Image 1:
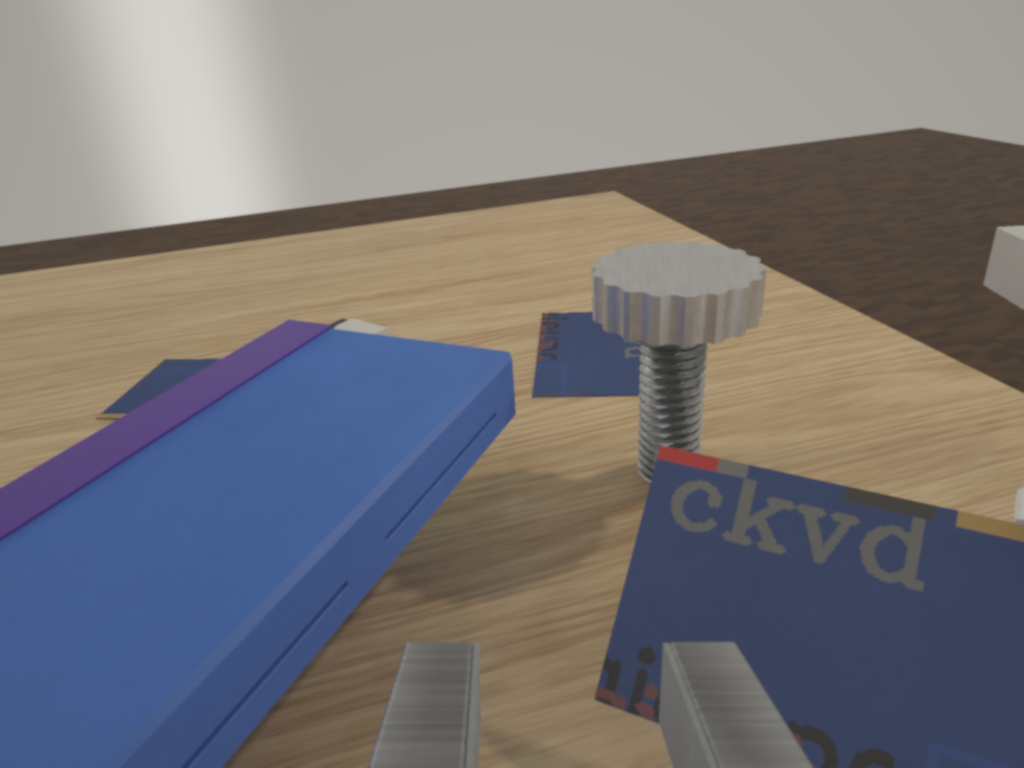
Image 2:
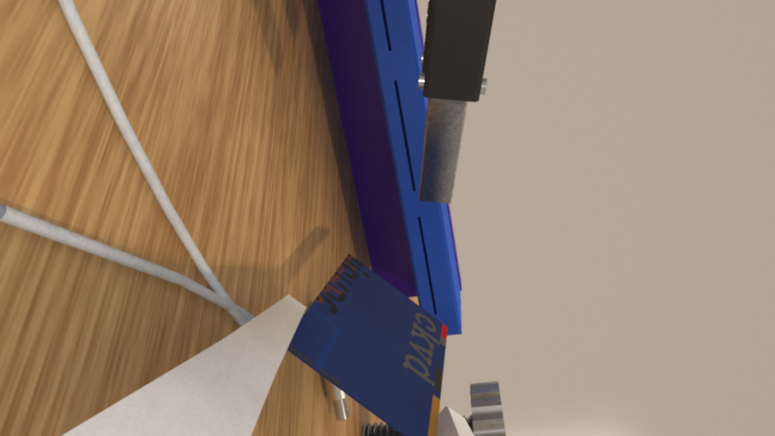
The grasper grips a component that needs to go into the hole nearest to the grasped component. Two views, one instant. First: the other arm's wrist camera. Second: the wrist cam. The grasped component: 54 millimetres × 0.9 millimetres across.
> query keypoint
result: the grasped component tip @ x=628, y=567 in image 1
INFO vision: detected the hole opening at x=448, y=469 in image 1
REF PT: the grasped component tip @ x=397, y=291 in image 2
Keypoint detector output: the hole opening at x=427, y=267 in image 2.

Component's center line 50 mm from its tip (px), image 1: x=891, y=644
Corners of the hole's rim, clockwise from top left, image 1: x=494, y=414, x=494, y=418, x=389, y=538, x=388, y=533
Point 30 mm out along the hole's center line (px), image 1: x=568, y=493
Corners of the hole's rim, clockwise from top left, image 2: x=418, y=219, x=420, y=219, x=436, y=312, x=434, y=313
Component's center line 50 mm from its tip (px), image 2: x=378, y=343
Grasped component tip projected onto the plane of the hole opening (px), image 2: x=406, y=255
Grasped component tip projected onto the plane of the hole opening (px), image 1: x=436, y=522
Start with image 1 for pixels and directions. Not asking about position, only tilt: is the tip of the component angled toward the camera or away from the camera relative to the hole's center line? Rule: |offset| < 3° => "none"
none
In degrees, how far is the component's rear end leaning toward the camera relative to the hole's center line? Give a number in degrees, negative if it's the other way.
1
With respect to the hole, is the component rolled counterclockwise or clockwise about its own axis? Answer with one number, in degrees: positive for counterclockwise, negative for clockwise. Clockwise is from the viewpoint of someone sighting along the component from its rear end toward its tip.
44
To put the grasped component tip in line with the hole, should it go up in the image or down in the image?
Up
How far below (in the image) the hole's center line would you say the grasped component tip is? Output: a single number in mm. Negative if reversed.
12.6
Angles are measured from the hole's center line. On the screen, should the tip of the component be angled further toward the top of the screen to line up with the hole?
No
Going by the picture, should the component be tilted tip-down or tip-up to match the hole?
tip-down
